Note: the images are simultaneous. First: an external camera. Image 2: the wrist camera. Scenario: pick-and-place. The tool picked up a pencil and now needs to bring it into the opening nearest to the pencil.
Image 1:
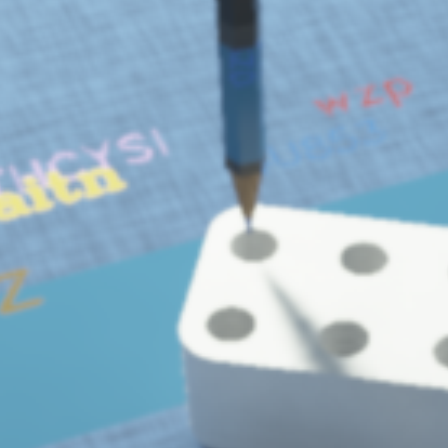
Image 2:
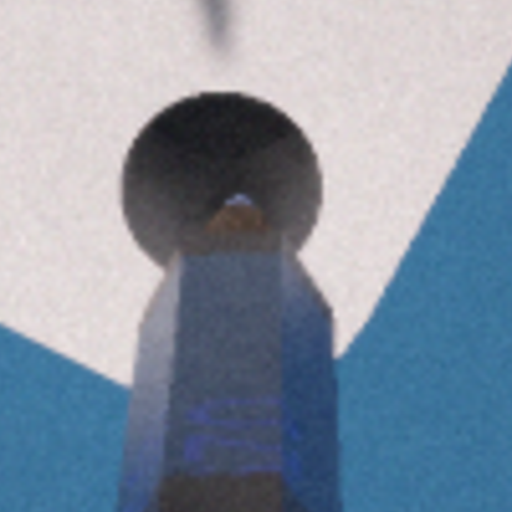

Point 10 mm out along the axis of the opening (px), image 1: [252, 213]
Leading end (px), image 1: [248, 231]
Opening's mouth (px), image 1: [253, 245]
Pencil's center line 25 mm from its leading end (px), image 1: [245, 148]
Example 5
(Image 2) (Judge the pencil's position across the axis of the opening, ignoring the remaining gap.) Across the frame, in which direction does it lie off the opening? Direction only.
right
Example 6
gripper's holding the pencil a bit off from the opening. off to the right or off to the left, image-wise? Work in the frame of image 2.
to the right
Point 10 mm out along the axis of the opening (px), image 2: [220, 237]
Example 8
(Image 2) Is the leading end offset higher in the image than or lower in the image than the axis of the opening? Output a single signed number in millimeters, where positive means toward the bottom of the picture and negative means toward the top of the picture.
-0.7
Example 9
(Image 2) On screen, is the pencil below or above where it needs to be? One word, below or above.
above
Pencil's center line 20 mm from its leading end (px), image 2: [236, 309]
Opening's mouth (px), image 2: [221, 190]
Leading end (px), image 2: [241, 202]
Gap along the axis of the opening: 5.2 mm
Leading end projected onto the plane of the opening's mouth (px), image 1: [250, 248]
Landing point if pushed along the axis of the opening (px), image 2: [241, 178]
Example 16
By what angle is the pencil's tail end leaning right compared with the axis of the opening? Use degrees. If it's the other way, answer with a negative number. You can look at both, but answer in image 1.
0.6
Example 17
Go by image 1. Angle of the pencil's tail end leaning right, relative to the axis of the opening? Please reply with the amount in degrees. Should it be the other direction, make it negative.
0.6
